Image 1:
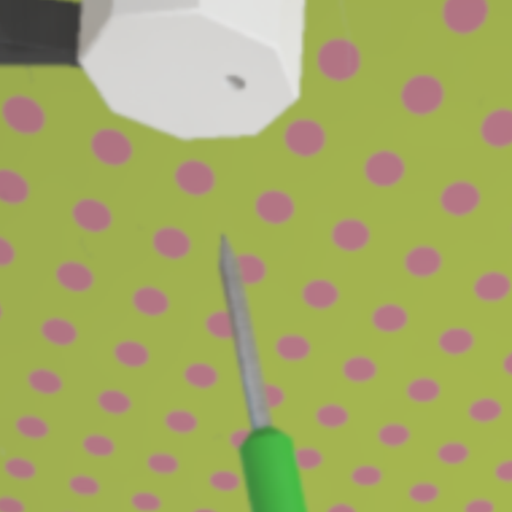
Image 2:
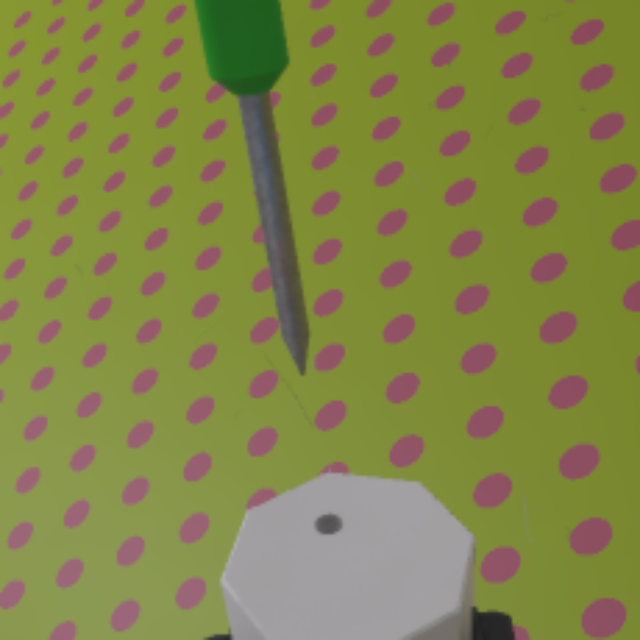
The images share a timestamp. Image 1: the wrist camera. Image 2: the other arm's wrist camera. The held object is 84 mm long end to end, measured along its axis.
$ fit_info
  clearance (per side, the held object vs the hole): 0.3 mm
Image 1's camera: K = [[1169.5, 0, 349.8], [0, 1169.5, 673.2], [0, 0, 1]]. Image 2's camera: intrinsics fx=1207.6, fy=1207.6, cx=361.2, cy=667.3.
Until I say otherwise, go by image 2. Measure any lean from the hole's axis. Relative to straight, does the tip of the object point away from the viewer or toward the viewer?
toward

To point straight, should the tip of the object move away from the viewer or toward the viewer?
away

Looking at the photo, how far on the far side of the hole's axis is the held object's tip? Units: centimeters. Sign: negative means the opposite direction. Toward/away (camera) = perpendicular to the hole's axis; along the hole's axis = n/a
-0.03

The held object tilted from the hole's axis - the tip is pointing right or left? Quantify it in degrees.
Right, 4 degrees

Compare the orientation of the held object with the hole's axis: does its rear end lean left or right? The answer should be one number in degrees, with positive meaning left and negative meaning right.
4
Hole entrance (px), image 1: (233, 82)
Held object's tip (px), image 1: (222, 234)
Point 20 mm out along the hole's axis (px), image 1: (224, 212)
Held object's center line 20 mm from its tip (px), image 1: (249, 366)
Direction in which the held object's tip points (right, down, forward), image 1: [-0.20, -0.98, 0.09]
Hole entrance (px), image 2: (328, 524)
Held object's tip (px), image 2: (302, 374)
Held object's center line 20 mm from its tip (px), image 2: (270, 191)
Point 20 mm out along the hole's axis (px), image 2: (316, 399)
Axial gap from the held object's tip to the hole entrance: 2.39 cm
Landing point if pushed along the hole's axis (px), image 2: (319, 526)
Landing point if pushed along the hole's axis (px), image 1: (232, 77)
